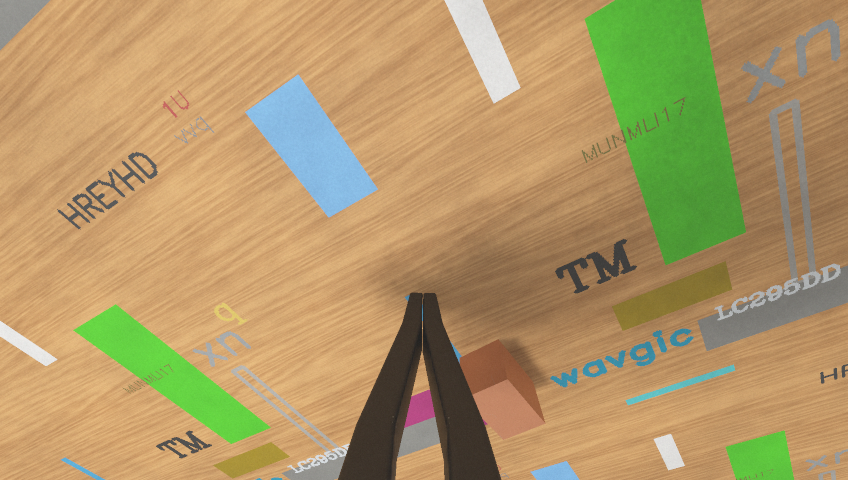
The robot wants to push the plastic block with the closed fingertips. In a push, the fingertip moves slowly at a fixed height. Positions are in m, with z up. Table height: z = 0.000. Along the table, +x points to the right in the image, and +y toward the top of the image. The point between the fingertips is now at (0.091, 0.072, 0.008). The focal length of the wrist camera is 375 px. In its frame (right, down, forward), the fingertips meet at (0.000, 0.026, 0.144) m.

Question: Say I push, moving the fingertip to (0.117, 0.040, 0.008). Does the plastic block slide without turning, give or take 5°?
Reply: Yes.

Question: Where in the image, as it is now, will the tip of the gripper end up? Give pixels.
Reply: (483, 367)
